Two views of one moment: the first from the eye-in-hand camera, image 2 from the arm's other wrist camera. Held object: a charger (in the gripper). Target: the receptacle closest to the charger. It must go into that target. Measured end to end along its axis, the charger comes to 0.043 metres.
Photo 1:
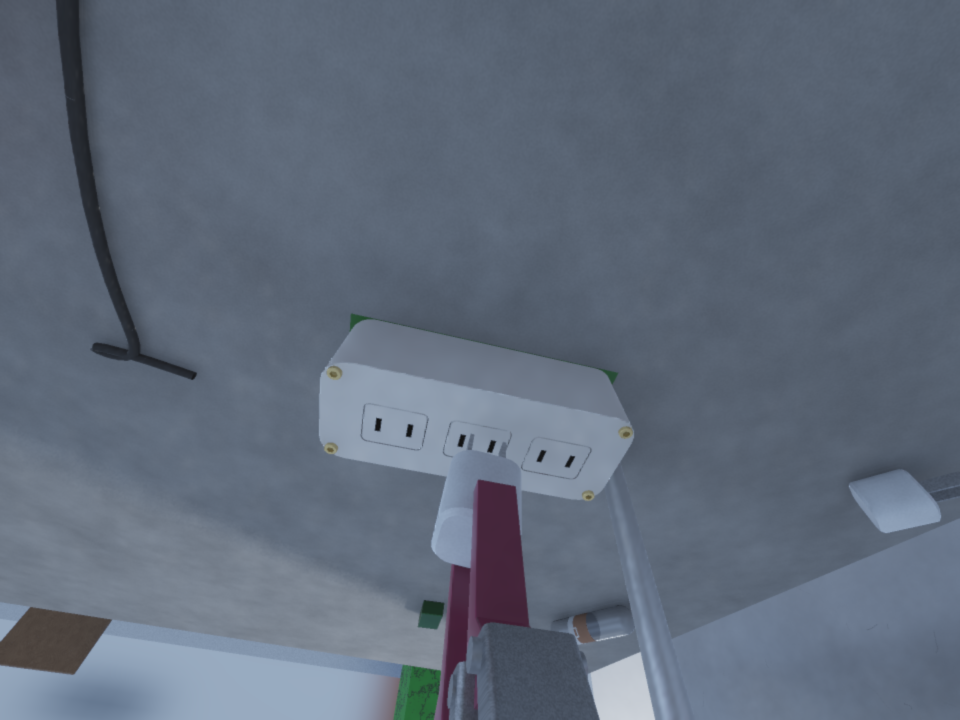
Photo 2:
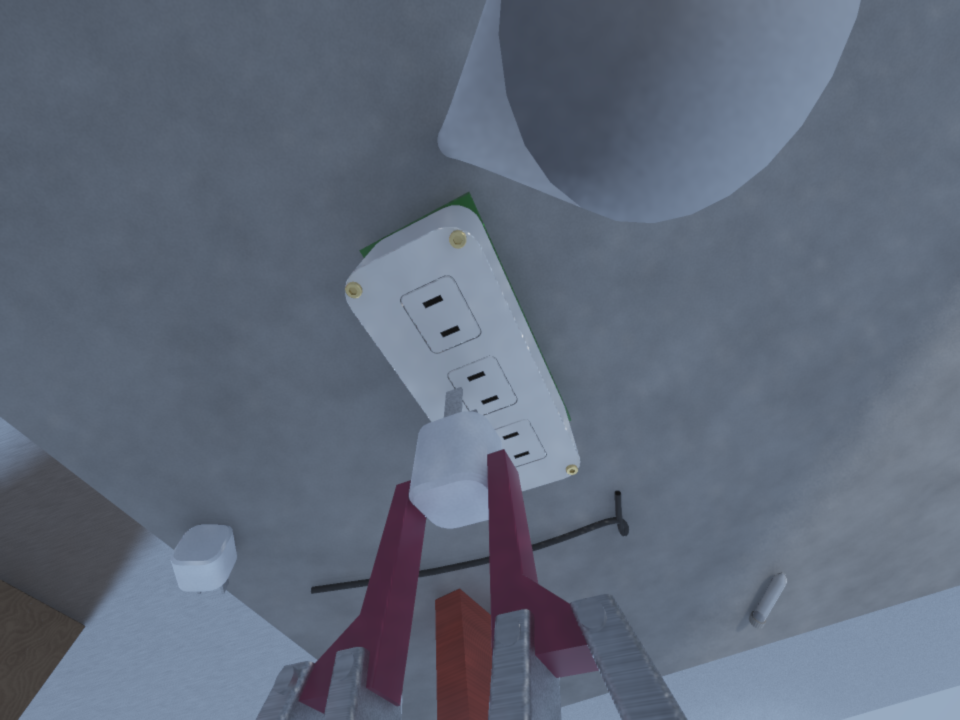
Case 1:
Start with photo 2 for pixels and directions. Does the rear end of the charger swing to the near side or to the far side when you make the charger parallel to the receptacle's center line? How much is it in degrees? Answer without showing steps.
5.2 deg to the near side
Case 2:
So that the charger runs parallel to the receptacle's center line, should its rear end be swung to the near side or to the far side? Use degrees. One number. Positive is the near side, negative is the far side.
5.2
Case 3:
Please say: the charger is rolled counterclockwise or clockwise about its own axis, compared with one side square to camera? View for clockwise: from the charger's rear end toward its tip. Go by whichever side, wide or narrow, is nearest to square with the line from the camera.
counterclockwise
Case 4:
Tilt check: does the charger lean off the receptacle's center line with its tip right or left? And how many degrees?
0.7 deg left
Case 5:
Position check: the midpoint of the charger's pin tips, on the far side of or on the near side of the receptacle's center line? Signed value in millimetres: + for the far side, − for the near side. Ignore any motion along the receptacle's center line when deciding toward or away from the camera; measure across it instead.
1
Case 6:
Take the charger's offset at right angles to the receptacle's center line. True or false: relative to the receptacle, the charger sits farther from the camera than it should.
True
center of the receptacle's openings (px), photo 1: [476, 443]
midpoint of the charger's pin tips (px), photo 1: [486, 443]
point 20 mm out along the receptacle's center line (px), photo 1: [475, 482]
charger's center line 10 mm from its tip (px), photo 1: [484, 461]
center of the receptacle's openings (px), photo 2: [483, 388]
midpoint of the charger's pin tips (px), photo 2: [462, 401]
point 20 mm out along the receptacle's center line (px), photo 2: [483, 422]
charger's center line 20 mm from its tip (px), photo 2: [460, 442]
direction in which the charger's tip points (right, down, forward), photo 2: [-0.01, -0.61, 0.79]
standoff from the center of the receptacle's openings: 7 mm
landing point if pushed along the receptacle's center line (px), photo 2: [463, 390]
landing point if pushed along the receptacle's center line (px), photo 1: [486, 431]
